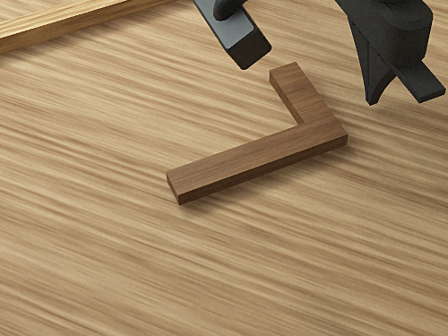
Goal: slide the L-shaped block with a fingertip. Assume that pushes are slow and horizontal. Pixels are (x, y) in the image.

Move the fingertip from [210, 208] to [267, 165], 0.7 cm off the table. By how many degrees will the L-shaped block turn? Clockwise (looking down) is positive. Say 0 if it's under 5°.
0
